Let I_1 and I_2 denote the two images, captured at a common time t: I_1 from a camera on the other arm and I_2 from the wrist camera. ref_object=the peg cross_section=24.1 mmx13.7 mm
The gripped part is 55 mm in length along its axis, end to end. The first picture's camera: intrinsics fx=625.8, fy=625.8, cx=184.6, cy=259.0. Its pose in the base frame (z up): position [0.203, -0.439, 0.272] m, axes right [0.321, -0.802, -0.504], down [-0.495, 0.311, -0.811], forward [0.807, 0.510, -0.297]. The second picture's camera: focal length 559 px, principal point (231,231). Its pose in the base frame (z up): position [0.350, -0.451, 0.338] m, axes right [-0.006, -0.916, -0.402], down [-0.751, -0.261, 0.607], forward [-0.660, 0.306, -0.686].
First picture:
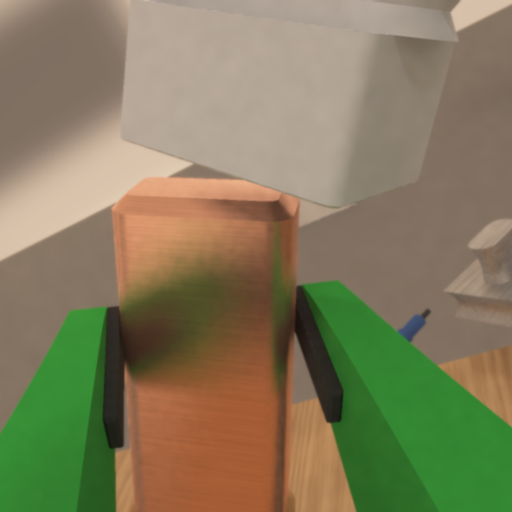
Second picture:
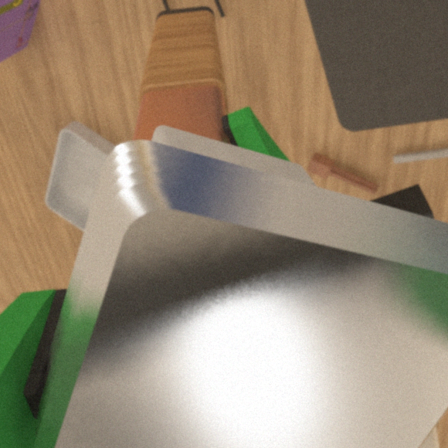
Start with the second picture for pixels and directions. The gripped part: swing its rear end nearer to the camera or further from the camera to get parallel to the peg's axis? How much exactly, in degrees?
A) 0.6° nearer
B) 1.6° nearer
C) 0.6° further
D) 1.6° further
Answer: D
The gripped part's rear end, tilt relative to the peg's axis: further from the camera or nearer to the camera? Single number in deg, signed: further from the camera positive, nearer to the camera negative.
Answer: -1.6
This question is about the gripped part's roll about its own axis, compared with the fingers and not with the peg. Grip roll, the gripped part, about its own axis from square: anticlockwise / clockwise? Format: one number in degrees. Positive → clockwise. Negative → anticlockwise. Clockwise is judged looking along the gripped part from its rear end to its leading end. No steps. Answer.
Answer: 26.4
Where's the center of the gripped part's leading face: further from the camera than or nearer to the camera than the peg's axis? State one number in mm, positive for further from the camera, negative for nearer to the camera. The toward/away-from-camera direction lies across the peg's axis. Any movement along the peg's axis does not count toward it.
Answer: -2.2
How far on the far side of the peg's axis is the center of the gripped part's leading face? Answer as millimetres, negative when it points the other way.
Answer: -2.2
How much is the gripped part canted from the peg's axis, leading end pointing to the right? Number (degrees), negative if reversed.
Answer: -8.2
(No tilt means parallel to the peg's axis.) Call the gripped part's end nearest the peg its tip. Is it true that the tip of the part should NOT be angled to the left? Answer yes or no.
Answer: yes
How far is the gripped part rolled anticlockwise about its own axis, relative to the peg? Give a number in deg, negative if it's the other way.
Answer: -26.5
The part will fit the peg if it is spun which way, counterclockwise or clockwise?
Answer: counterclockwise
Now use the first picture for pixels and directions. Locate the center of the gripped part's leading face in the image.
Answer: (265,159)
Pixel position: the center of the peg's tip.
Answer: (206,188)
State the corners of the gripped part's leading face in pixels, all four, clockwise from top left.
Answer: (114,138), (220,125), (421,181), (335,211)
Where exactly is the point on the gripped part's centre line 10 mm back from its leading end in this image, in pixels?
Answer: (278,80)
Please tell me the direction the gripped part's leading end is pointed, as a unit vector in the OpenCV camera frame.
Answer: [-0.11, 0.91, 0.39]
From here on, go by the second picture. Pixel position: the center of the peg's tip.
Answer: (181,194)
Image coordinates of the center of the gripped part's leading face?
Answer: (215,193)
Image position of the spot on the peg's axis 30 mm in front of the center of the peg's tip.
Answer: (178,277)
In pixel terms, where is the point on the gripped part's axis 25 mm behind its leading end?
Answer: (241,257)
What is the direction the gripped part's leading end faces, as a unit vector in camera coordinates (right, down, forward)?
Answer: [-0.20, -0.50, 0.84]
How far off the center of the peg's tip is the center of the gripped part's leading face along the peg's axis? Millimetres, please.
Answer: 3.8 mm
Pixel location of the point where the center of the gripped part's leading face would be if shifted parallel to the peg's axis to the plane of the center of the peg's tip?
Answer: (215,185)
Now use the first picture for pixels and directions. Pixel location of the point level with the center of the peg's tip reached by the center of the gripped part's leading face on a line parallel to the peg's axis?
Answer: (264,187)
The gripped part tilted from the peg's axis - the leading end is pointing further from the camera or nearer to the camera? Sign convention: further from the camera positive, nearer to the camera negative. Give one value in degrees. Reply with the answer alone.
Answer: 0.8
